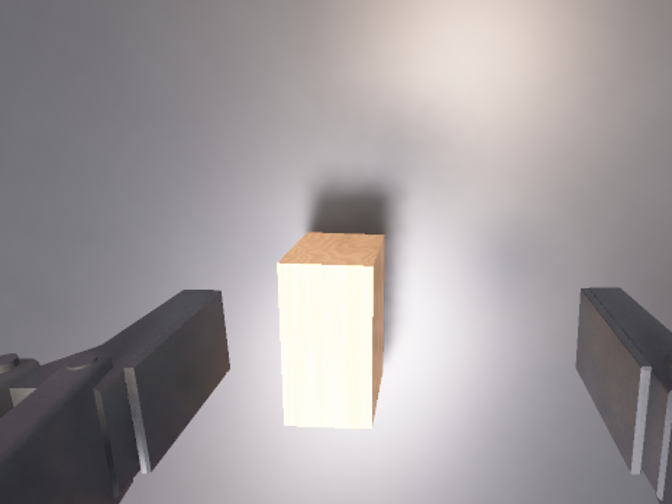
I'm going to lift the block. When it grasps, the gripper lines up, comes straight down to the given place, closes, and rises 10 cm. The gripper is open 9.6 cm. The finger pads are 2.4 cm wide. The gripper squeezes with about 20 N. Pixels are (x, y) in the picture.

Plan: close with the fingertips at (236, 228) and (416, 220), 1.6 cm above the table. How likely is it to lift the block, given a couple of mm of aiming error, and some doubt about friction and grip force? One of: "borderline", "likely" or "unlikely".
borderline
